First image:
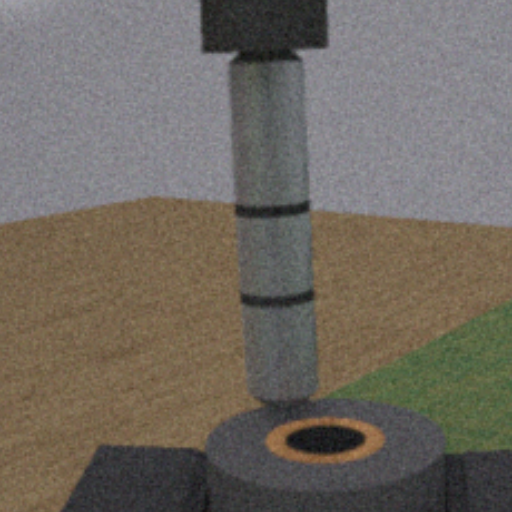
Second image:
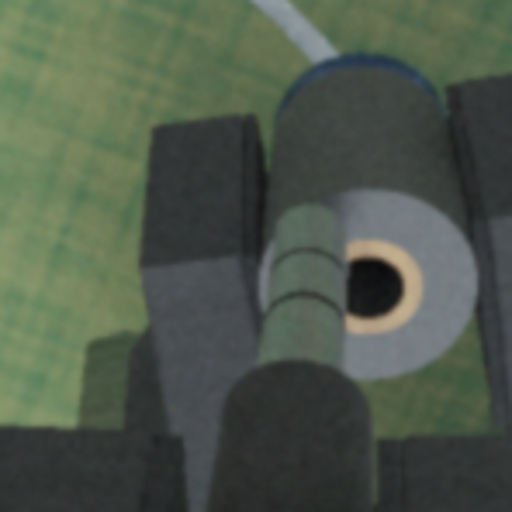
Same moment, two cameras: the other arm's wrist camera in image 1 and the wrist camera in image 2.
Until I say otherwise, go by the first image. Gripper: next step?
Shift the held audio plug 3.4 mm right and 7.2 mm closer to the camera. Then push it straight in.
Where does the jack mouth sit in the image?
x=325, y=439
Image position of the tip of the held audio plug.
x=283, y=397
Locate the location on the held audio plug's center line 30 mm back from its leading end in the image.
x=265, y=50
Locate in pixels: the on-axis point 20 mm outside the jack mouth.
x=318, y=195
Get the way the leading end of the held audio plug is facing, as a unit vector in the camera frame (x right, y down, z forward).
[0.03, 0.99, 0.14]
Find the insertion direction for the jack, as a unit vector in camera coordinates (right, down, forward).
[0.01, 0.99, 0.15]
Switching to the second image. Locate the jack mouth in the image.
x=368, y=287
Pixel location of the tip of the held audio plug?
x=311, y=232
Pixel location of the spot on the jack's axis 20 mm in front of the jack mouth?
x=374, y=409
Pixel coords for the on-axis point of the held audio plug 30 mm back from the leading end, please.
x=296, y=422
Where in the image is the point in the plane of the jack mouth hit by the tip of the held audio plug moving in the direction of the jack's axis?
x=311, y=226
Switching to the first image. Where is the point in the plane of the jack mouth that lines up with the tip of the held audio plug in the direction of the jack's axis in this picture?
x=284, y=409
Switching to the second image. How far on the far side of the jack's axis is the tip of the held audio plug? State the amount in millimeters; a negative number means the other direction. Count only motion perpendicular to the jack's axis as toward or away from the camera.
-6.2
